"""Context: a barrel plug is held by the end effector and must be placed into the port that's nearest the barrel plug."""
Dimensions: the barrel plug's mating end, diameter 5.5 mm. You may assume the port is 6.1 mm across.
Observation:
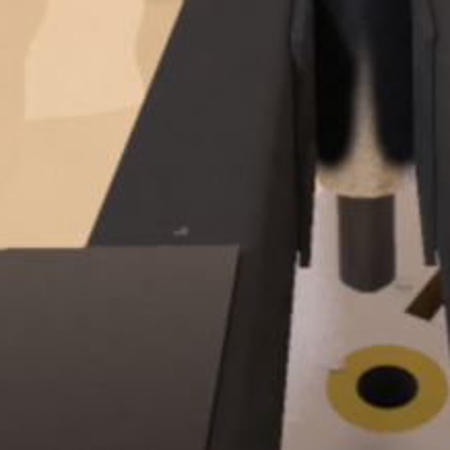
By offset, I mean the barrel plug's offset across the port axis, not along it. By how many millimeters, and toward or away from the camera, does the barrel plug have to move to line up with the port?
1.7 mm toward the camera.
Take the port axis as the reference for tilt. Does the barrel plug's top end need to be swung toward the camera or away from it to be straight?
The top end needs to be swung toward the camera.
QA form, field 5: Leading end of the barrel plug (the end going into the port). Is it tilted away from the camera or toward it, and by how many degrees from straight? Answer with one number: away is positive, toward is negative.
-8°
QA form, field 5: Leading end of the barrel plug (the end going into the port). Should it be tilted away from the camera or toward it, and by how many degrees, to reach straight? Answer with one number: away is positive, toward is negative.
8°
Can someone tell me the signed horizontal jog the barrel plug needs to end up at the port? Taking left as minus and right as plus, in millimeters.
+1.7 mm
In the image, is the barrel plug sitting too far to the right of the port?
No
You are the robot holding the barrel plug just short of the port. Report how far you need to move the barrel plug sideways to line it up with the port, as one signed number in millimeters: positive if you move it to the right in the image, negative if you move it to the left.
+1.7 mm
